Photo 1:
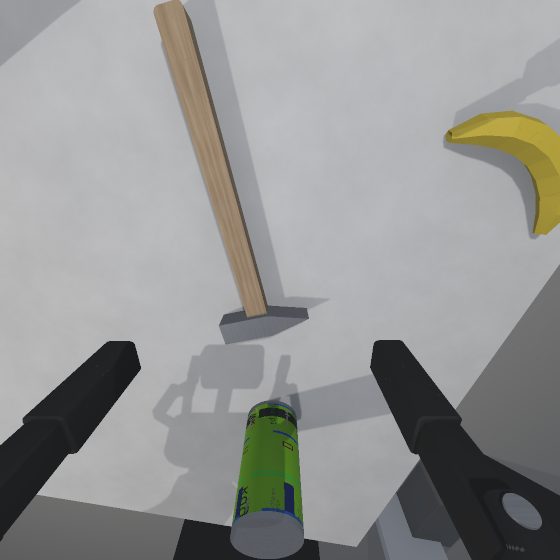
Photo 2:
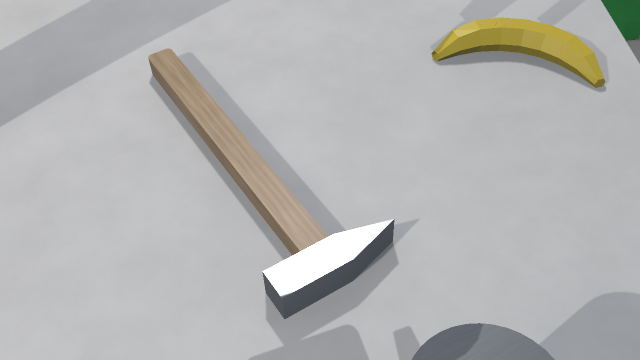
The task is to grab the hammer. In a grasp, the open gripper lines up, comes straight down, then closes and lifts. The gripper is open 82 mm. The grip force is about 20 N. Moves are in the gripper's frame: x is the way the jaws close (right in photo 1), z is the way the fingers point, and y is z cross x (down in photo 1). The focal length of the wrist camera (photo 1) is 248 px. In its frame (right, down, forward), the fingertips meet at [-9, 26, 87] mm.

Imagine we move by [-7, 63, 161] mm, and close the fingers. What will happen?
It's held firmly, and lifts cleanly.
